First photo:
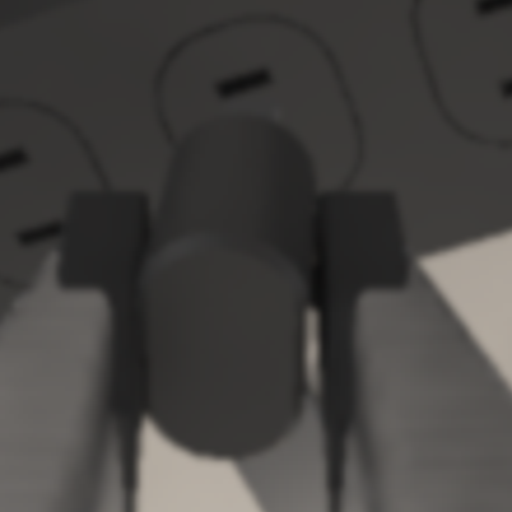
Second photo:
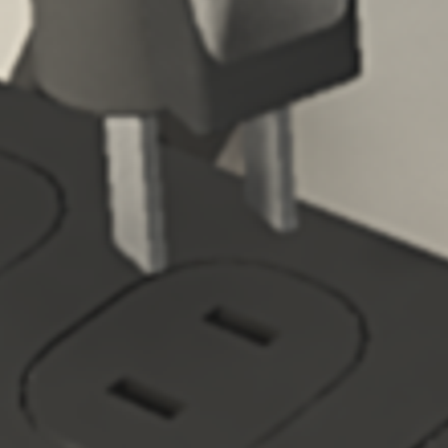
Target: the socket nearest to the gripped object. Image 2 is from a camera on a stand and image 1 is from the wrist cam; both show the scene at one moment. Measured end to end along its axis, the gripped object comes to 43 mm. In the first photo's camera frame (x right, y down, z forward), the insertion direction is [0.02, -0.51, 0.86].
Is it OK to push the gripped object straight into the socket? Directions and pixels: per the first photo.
No. Tilt the gripped object's tail end 4 degrees right and 3 degrees farther from the camera, pivoting on its leading end. Turn it 21 degrees counterclockwise, as seen from its tail end. Move the gripped object 1 mm right and 3 mm farther from the camera. Then push it straight in.
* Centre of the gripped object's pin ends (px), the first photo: (253, 149)
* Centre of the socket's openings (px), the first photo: (260, 122)
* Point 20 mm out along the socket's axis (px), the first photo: (259, 205)
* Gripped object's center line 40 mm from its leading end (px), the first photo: (224, 340)
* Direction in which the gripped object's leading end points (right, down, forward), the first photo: [0.08, -0.46, 0.89]
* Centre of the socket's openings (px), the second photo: (195, 361)
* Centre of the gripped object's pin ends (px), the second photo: (206, 238)
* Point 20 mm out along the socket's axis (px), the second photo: (177, 168)
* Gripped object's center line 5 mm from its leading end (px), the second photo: (203, 187)
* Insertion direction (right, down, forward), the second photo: [0.03, 0.85, 0.53]
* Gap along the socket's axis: 11 mm
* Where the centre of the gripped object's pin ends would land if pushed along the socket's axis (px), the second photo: (215, 346)
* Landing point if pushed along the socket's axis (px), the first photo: (253, 106)
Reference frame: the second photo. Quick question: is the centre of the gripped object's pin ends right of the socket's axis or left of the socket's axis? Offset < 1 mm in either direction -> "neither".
Right
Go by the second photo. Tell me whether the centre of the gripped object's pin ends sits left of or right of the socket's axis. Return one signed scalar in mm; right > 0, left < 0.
2
